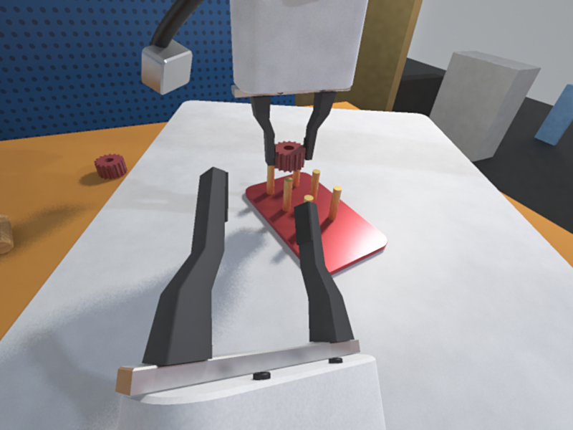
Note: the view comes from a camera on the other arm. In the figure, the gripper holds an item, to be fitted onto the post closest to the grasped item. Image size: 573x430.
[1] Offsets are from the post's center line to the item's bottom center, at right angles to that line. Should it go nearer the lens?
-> Yes
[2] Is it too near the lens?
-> No
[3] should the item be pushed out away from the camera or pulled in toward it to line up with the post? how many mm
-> pulled in toward the camera, 4 mm
